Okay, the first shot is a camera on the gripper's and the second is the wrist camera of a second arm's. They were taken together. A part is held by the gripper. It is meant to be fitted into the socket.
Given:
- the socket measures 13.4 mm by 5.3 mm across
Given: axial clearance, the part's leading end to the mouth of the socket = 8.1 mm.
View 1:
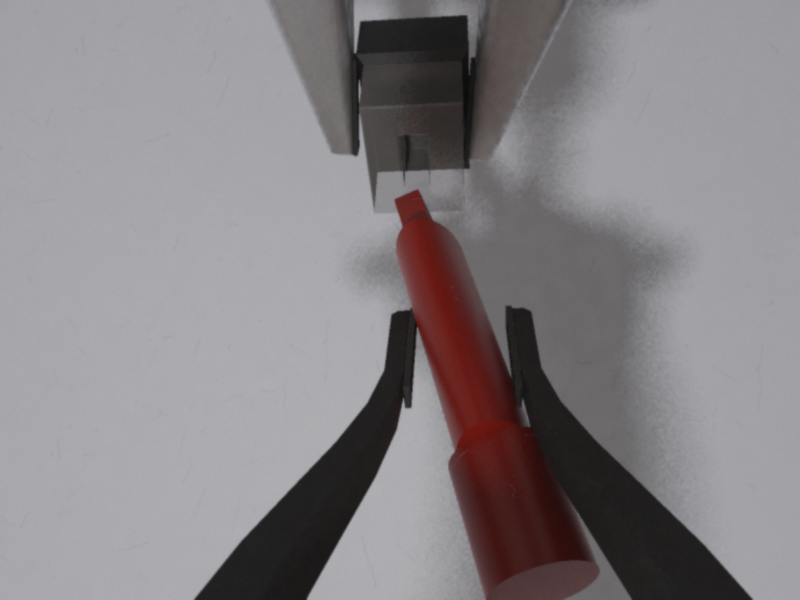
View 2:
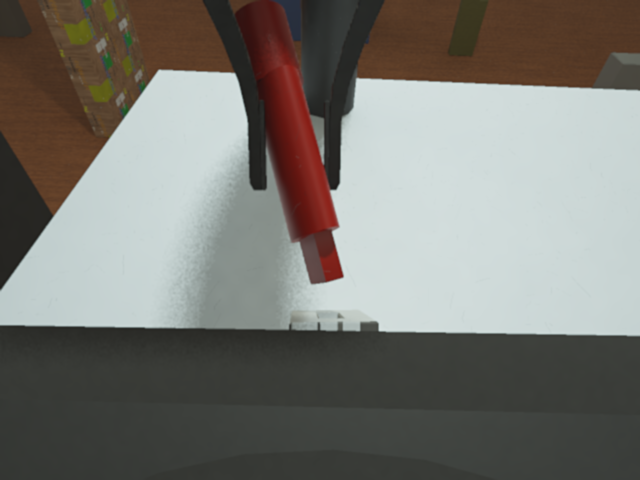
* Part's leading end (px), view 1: [416, 214]
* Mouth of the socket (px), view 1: [415, 163]
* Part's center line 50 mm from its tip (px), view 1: [490, 430]
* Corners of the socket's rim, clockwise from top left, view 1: [399, 137], [426, 135], [429, 188], [404, 189]
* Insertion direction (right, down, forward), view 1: [0.04, -0.78, 0.63]
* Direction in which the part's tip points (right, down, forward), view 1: [-0.21, -0.74, 0.64]
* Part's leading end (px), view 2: [326, 281]
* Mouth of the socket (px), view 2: [329, 315]
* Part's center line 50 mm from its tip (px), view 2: [279, 103]
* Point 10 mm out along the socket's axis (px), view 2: [328, 274]
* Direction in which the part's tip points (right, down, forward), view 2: [0.26, 0.96, -0.07]
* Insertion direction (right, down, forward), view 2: [0.01, 1.00, -0.09]
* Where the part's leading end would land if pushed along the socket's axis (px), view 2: [327, 312]
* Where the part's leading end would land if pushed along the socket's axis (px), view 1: [417, 187]
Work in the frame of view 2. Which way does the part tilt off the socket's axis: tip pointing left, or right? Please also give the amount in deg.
Right, 14°
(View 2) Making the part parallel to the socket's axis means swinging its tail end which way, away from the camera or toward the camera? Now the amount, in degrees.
Away, 1°
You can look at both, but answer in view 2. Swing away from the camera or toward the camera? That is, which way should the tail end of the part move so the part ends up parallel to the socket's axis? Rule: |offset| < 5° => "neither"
neither
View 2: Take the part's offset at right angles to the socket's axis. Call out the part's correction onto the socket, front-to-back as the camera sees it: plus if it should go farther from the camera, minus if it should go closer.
-6.2 mm
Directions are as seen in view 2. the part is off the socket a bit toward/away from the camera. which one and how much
away, 6.2 mm
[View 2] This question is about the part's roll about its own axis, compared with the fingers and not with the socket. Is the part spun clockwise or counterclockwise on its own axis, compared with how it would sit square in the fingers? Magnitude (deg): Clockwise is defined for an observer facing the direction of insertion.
Counterclockwise, 16°
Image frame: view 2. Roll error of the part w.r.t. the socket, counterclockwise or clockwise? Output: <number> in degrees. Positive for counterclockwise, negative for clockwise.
16
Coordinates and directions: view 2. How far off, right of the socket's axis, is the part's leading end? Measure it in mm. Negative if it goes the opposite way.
-0.6
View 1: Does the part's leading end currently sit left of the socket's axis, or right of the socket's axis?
Right
